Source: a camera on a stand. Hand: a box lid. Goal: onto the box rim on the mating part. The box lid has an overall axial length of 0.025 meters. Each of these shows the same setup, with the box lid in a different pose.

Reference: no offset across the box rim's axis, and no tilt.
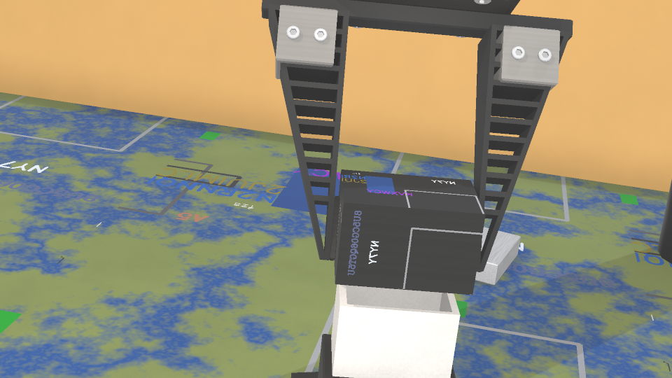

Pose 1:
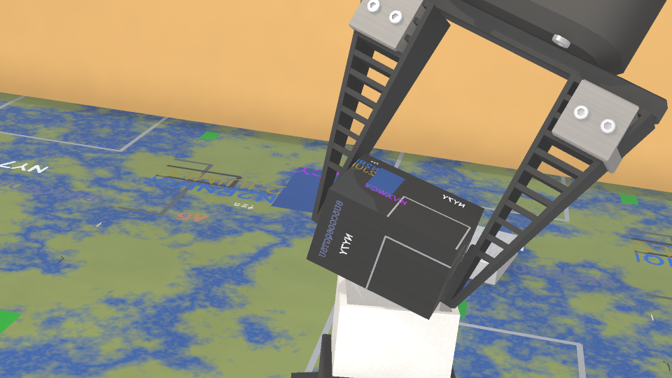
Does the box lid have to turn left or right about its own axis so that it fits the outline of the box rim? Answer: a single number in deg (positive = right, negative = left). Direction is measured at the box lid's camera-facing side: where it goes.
23
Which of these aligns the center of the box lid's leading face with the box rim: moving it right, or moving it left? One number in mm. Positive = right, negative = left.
5
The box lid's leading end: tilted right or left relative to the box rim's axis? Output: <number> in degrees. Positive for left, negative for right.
11
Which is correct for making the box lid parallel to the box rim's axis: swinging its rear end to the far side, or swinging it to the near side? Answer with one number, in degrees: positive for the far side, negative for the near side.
10
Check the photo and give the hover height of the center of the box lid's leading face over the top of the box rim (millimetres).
8 mm

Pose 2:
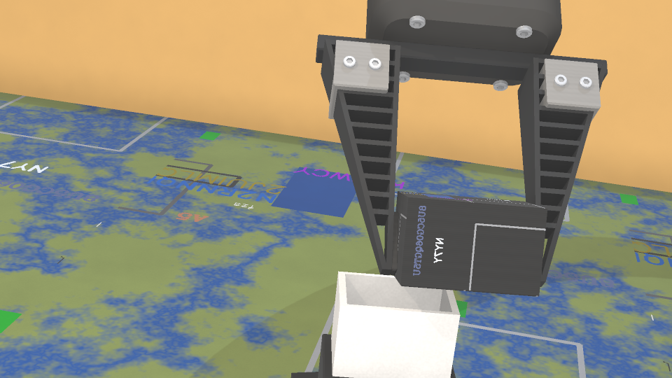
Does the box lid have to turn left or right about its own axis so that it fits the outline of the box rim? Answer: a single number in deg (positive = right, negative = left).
0
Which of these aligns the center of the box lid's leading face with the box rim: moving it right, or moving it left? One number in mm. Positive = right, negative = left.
-18
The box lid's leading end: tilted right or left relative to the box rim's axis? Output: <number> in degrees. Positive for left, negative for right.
-3
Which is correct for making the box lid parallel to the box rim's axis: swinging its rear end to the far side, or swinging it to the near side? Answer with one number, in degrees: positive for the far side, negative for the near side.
-17
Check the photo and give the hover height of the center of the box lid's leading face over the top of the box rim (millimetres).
6 mm

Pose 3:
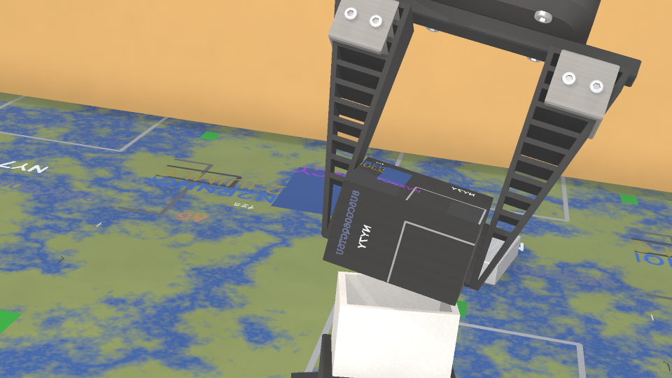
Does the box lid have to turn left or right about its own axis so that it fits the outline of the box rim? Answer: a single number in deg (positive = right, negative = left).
18
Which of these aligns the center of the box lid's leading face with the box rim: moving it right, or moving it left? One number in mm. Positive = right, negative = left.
1
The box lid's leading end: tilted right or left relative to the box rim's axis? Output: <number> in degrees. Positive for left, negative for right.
8
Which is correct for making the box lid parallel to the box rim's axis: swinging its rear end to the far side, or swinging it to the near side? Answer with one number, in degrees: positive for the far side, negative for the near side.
-2
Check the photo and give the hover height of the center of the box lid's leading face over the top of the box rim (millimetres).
10 mm

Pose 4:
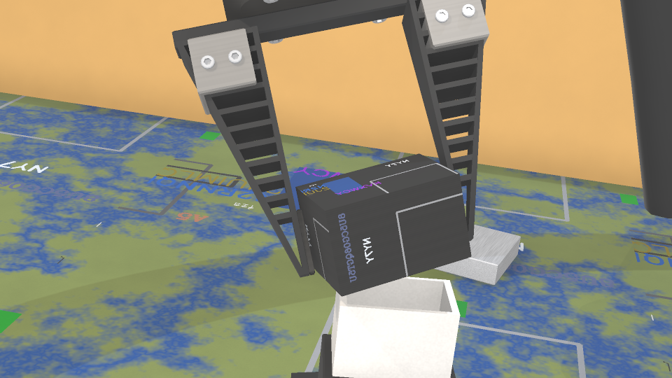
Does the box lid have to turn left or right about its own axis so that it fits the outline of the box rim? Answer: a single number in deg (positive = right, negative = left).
-18
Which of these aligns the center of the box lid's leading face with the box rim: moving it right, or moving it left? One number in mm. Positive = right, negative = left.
3
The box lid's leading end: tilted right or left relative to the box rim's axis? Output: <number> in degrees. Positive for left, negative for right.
-16
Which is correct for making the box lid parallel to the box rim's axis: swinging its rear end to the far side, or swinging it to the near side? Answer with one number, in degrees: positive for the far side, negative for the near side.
-1
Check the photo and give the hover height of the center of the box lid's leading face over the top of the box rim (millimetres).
13 mm

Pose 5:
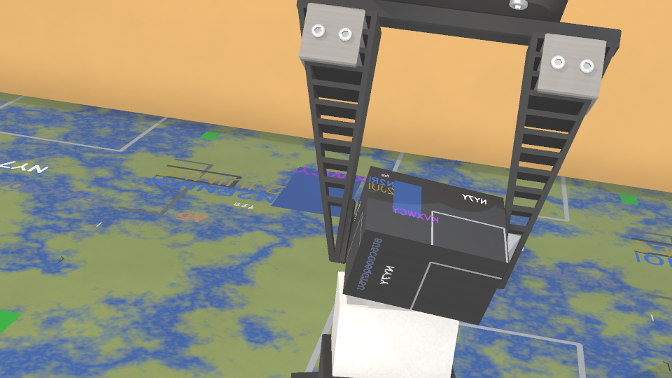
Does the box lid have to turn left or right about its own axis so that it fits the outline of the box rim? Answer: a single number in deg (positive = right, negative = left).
3
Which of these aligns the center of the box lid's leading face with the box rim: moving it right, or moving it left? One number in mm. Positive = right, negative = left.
-4
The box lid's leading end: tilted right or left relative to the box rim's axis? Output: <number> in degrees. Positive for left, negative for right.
11
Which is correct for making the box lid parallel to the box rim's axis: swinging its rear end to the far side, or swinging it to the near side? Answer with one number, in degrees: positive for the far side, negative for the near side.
18
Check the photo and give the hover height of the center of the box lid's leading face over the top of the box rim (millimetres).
9 mm
